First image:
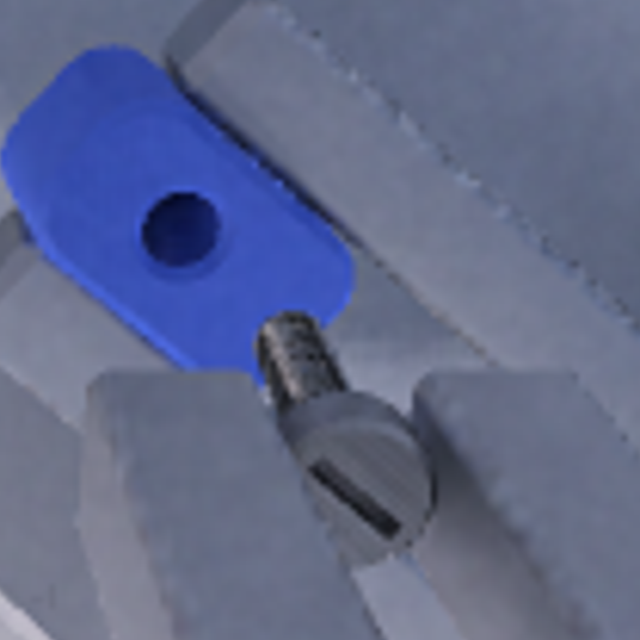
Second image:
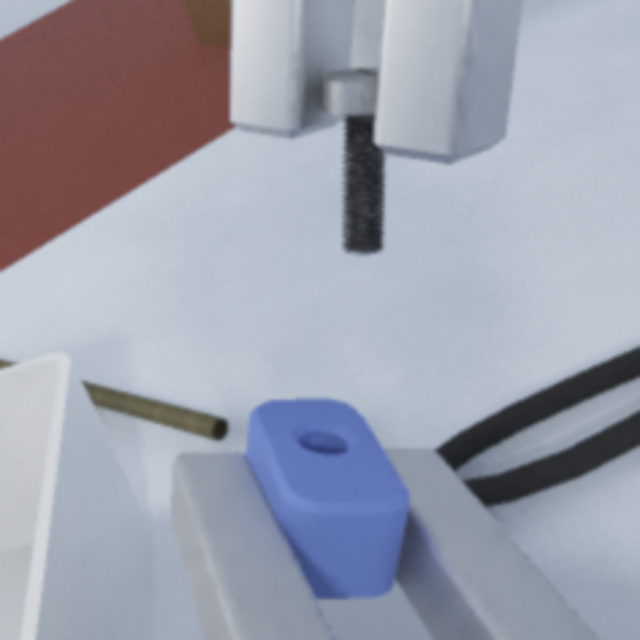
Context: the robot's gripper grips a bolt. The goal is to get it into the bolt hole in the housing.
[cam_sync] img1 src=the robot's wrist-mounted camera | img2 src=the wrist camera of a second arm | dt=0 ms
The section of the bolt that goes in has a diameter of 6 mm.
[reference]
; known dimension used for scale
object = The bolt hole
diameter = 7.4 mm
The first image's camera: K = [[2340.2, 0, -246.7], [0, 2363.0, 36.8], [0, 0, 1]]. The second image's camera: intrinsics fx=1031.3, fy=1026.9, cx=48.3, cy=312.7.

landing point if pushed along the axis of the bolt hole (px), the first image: (187, 198)
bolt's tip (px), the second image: (362, 249)
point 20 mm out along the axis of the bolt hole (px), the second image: (339, 320)

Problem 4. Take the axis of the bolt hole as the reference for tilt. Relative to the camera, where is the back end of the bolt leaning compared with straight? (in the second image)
Away from the camera
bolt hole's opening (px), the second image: (324, 437)

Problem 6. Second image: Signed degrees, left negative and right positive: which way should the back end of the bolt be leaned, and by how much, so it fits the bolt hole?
+6°

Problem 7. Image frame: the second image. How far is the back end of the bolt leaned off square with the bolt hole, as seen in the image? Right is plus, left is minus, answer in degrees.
-6°
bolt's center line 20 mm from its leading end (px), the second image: (365, 108)
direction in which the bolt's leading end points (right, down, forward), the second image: [0.08, 0.94, 0.33]

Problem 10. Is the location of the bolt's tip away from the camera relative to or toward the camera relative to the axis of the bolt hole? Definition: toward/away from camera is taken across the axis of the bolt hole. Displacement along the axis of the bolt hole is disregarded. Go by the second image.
away

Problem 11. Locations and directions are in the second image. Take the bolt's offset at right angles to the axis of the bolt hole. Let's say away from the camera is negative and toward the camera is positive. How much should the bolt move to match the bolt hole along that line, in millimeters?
+3 mm
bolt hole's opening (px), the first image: (184, 234)
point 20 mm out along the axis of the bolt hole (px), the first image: (248, 329)
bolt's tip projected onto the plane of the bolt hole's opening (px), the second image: (337, 429)
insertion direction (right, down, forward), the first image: [-0.09, -0.31, 0.95]

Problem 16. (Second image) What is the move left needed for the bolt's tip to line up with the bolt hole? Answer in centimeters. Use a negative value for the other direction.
0.2

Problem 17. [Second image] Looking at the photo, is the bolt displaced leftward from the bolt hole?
No
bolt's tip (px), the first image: (290, 343)
